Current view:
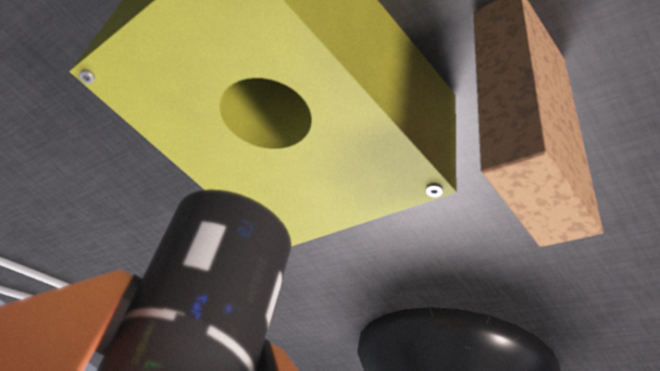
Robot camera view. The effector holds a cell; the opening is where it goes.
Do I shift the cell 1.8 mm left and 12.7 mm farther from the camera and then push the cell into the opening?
No. Swing the cell's tail end 3 degrees right, pivoting on its tip. Then make that move, and guide it straight in.
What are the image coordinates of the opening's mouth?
(264,115)
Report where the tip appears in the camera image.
(232,230)
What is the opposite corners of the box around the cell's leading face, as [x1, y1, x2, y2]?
[177, 188, 291, 267]
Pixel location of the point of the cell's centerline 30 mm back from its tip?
(194,327)
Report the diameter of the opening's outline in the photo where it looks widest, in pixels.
95 px
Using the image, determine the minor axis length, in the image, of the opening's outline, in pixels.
68 px
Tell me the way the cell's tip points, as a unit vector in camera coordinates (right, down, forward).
[0.32, -0.64, 0.70]
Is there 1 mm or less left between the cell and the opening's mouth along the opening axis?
No
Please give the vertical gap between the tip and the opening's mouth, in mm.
60.4 mm
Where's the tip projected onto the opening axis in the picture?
(218,252)
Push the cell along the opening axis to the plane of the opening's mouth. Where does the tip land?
(278,91)
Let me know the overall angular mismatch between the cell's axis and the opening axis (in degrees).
3 degrees
